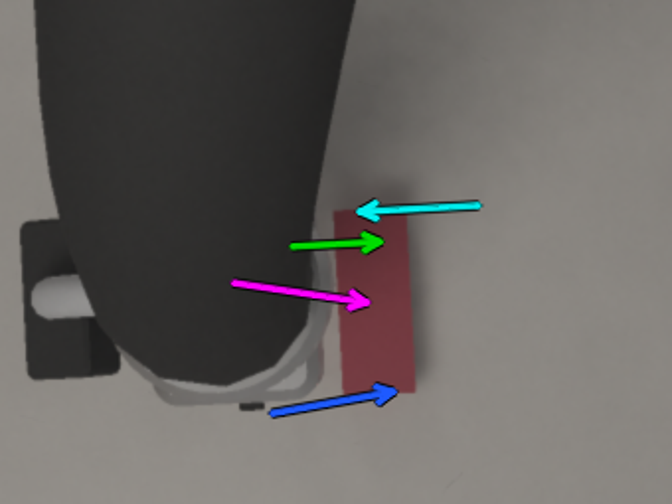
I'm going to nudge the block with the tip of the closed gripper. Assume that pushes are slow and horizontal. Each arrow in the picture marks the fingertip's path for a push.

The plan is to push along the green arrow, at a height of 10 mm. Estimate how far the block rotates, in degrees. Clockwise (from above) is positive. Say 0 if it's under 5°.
24
